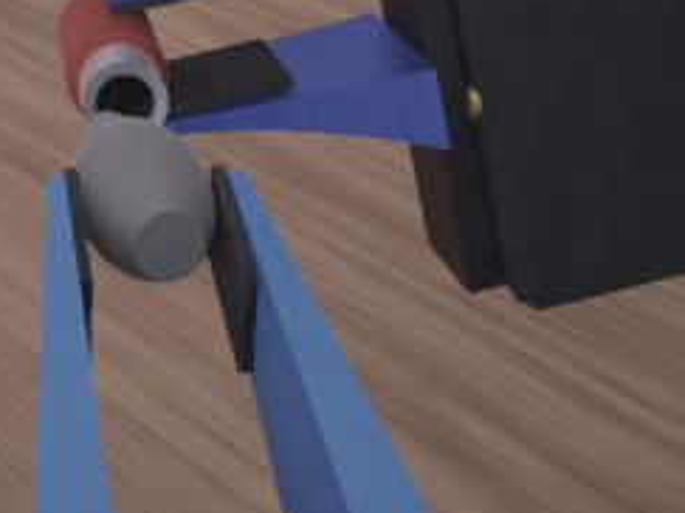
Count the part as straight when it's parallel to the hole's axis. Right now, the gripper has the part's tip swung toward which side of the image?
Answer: Left

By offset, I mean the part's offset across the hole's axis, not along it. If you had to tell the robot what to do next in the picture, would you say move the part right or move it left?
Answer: I'd say move it right.

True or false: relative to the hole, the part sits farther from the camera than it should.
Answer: True
